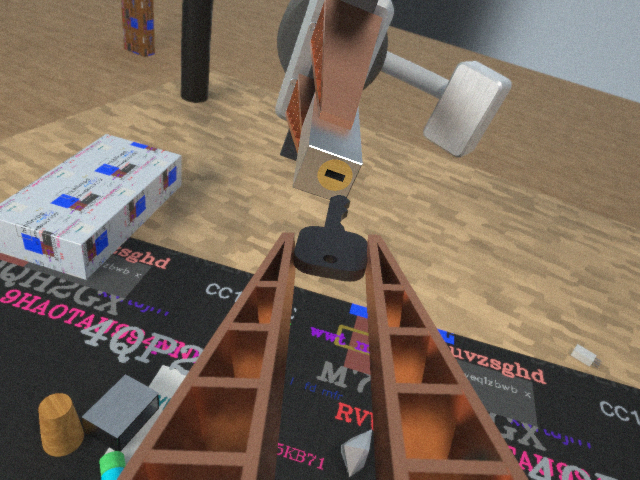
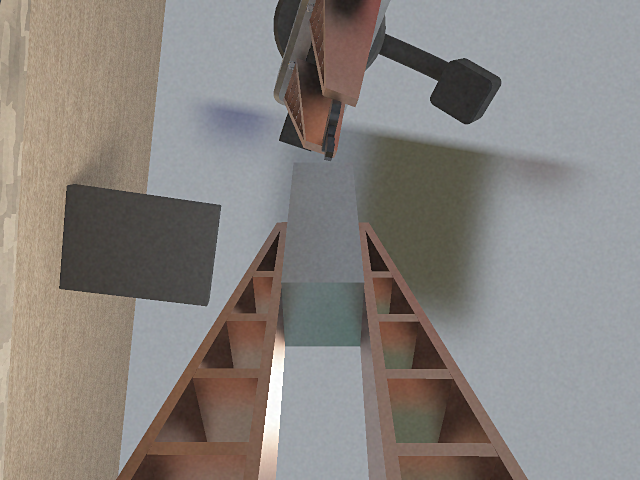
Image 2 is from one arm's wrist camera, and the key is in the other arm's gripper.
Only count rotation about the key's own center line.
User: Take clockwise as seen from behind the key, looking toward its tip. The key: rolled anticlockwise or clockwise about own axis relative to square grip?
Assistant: Clockwise

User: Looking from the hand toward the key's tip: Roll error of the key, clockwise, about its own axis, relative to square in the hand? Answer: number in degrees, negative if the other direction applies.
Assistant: 8
